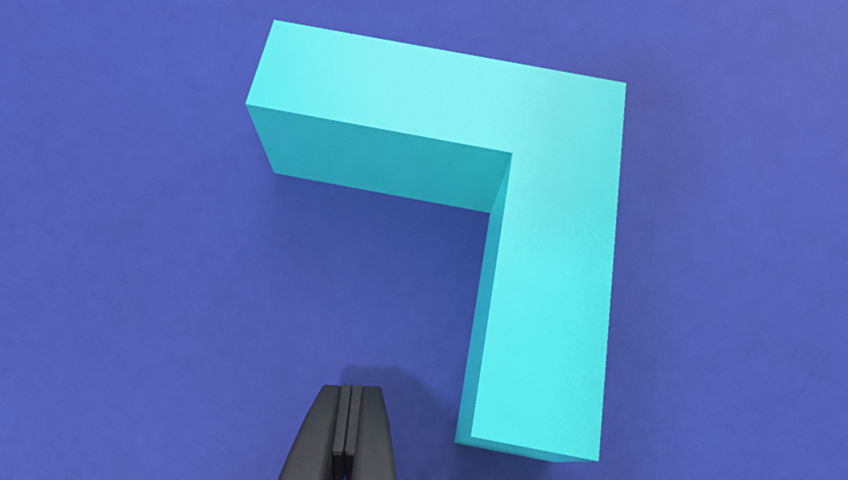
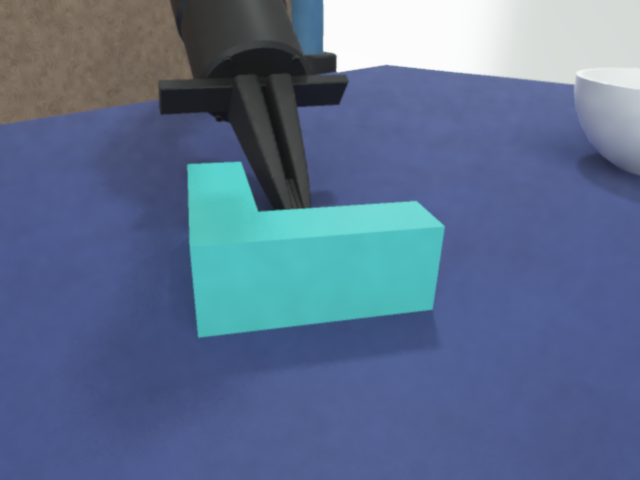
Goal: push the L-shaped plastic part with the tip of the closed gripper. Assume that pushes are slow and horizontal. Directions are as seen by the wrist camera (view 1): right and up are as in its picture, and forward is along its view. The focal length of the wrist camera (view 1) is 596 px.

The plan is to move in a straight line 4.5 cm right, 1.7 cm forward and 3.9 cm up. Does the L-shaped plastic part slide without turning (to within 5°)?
No

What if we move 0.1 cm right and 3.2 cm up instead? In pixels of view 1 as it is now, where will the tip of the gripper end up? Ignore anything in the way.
(358, 248)
